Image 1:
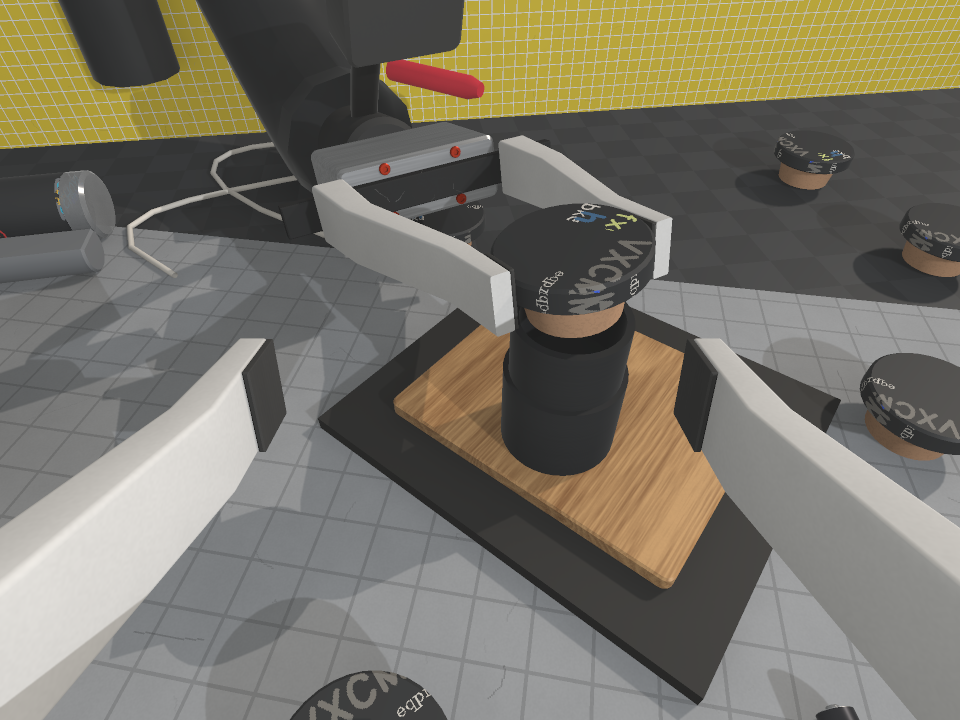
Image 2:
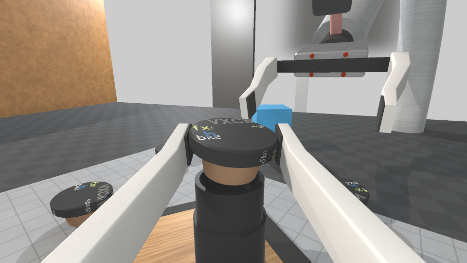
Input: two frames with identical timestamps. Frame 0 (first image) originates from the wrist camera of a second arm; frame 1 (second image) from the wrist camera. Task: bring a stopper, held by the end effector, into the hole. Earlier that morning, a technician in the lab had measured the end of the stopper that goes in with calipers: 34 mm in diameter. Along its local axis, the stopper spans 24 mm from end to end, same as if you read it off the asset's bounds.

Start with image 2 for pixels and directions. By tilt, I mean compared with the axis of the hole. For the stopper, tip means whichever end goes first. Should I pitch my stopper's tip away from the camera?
No.
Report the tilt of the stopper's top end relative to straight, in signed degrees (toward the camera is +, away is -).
+6°
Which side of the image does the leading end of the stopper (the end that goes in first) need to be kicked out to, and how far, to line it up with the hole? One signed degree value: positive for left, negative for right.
-6°
